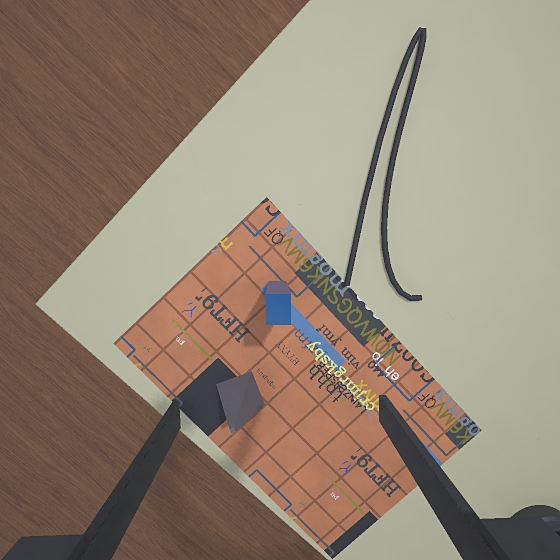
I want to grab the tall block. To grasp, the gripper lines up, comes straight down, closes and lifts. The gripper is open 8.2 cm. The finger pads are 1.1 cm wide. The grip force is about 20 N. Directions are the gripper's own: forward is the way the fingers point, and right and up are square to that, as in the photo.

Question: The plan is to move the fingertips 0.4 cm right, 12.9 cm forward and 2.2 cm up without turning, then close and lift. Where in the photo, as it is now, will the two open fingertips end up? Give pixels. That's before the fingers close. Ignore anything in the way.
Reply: (230, 306) and (332, 303)

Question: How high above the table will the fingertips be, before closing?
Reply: 10.7 cm

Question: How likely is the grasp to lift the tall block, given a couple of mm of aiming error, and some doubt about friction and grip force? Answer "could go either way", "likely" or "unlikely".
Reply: could go either way

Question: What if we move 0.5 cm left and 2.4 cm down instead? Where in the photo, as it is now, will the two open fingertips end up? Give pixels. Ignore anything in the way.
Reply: (172, 470) and (366, 463)

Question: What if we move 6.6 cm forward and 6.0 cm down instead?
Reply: (216, 452) and (345, 448)
